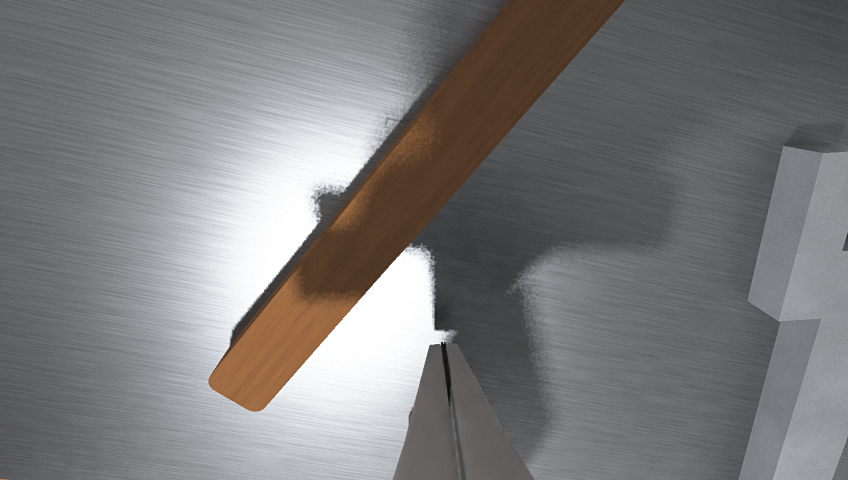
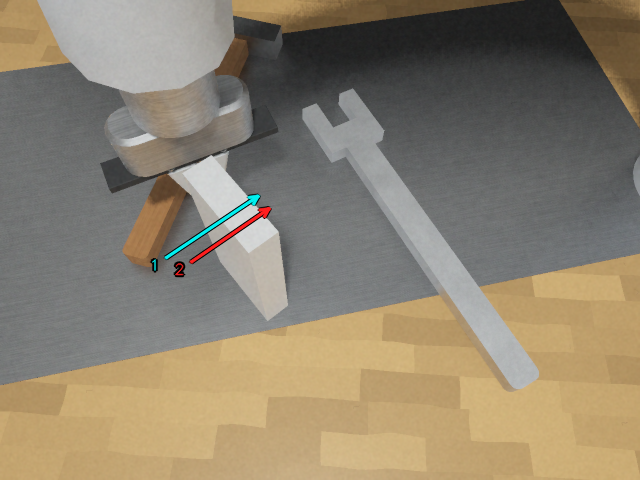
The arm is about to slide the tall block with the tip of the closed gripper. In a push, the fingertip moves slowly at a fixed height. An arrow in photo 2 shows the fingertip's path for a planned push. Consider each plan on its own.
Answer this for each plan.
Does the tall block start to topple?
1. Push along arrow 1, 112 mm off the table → Yes
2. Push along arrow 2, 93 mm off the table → Yes
